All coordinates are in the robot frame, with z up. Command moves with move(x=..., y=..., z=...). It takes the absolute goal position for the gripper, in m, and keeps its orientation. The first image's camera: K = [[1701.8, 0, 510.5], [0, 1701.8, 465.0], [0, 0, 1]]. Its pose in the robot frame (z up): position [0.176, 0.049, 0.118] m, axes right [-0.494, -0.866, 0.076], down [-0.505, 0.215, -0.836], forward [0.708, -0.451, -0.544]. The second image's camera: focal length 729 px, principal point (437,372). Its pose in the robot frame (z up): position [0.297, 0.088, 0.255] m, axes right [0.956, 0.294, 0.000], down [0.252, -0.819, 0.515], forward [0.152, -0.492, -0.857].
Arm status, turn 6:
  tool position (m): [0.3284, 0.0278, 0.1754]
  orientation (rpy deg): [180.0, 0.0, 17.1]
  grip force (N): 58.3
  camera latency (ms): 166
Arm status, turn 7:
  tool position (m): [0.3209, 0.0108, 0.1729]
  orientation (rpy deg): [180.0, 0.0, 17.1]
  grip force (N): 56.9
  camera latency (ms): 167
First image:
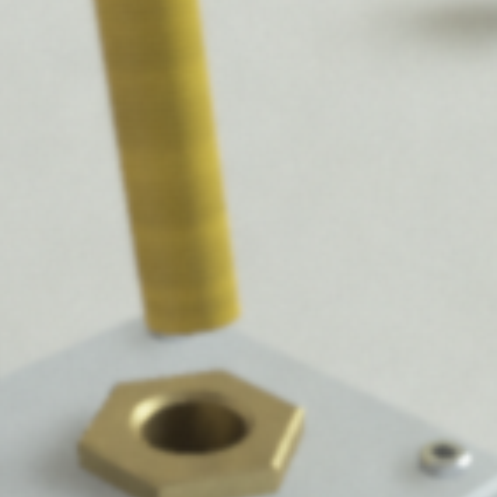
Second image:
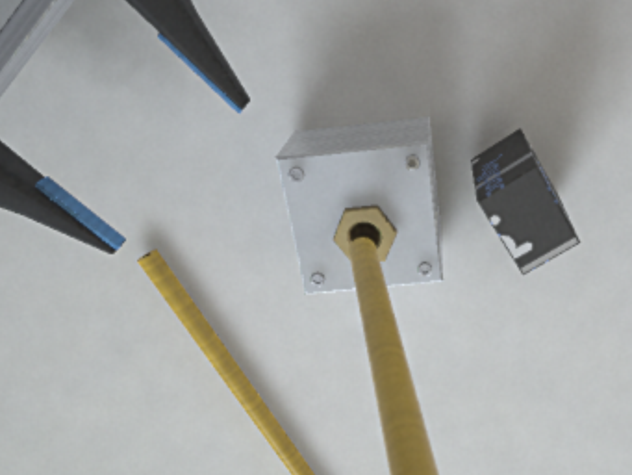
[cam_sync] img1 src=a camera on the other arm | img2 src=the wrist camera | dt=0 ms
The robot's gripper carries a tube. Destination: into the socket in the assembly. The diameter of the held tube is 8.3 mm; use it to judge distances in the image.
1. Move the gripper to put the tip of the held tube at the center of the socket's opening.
move(x=0.3206, y=0.0112, z=0.1626)
